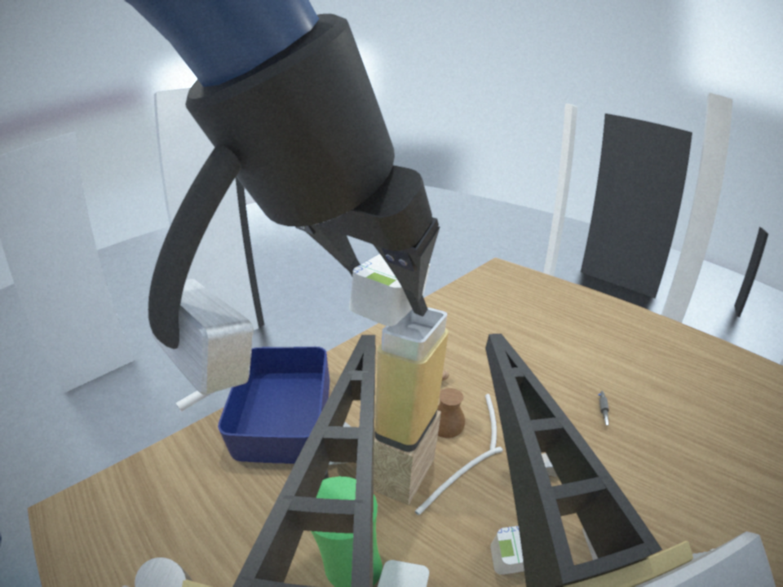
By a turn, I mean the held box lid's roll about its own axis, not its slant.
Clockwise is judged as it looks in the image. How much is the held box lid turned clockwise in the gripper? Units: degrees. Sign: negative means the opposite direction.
-9
